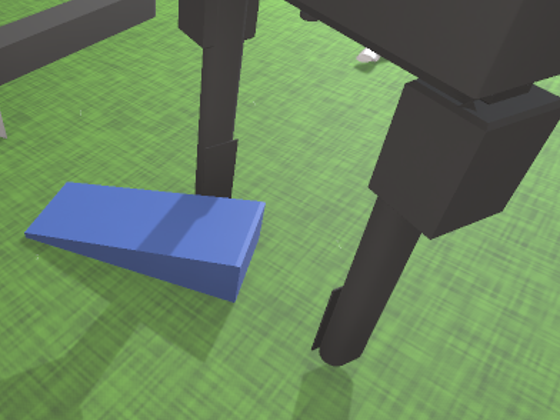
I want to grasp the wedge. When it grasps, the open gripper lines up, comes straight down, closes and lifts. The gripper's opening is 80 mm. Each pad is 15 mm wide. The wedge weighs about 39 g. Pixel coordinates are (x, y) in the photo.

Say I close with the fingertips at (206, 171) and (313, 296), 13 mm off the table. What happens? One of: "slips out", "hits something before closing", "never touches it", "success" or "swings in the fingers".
slips out
